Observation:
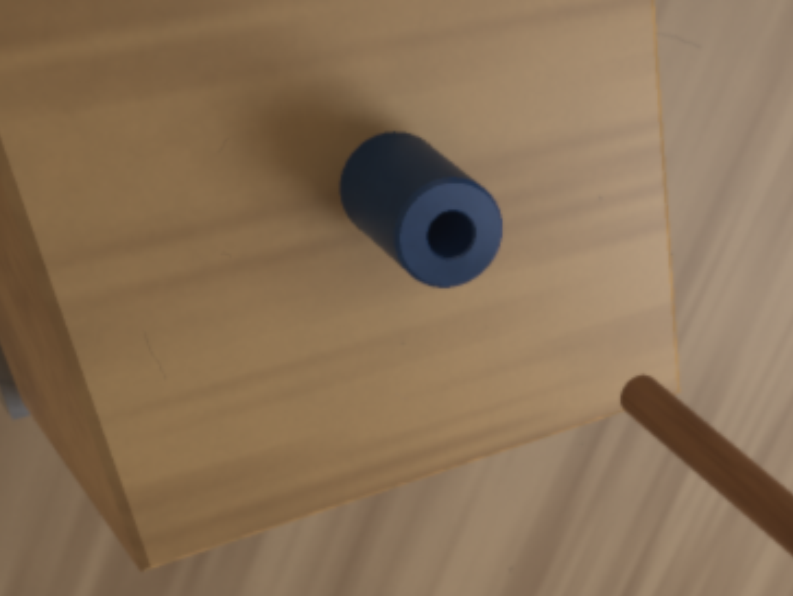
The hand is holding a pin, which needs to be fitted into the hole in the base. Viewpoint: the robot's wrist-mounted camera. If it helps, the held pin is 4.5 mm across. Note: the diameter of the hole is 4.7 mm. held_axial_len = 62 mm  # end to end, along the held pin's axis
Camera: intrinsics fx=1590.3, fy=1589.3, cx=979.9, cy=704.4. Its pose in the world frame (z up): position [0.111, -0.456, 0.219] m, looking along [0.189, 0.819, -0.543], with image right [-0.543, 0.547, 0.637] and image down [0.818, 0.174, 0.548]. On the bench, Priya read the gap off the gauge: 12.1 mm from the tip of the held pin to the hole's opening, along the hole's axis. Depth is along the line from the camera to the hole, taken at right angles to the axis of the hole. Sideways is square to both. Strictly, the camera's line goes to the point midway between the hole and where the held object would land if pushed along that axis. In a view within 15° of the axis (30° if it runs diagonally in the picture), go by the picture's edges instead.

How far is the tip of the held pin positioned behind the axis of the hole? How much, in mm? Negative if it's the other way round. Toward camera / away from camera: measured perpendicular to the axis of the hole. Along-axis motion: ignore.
19
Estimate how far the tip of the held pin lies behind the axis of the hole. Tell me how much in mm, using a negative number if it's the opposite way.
19
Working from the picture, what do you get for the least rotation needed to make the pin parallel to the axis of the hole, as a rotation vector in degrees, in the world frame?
[0, 0, 0]
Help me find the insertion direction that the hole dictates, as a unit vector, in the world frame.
[0.00, 0.00, -1.00]
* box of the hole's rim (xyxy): [428, 211, 474, 258]
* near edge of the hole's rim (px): [434, 220]
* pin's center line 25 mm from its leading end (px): [775, 510]
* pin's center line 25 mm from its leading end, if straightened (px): [775, 510]
